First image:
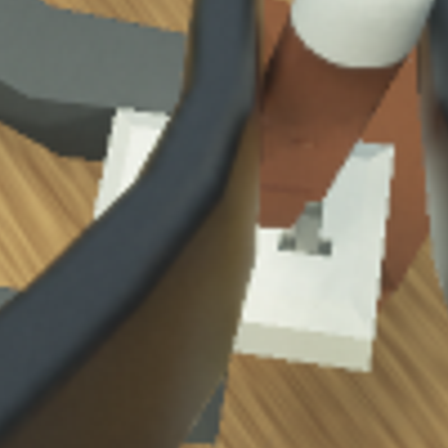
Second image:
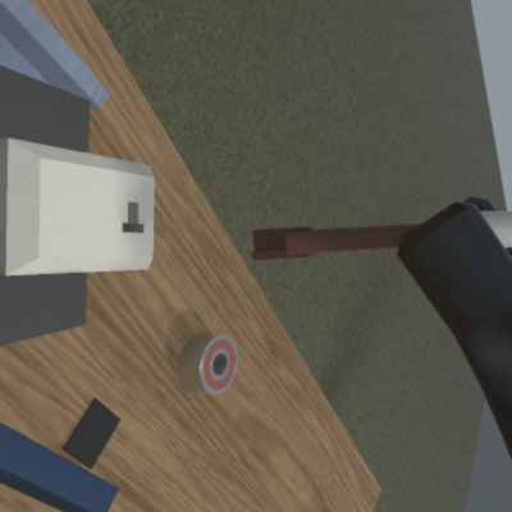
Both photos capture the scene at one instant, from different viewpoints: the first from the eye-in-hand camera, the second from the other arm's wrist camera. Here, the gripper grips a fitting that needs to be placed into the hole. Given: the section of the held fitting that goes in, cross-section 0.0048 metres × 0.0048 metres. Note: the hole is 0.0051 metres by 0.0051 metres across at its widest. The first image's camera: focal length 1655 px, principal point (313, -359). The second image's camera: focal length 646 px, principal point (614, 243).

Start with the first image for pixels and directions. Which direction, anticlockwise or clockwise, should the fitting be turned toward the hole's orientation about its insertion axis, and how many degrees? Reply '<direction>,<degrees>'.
clockwise,6
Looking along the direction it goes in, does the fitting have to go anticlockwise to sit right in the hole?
No
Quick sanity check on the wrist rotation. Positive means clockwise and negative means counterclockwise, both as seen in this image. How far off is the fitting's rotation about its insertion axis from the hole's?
-6°
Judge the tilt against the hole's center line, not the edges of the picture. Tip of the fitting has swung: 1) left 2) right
1
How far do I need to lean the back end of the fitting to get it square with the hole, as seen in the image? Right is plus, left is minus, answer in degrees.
-11°
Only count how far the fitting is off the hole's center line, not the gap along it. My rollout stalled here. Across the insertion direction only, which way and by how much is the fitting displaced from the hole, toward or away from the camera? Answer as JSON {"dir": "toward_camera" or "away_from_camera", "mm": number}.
{"dir": "toward_camera", "mm": 3.7}
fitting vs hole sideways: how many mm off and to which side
3.8 mm, left
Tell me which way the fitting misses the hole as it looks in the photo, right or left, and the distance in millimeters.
Left, 3.8 millimeters
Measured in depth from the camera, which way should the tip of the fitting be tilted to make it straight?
Away from the camera
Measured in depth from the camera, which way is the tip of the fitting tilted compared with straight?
Toward the camera
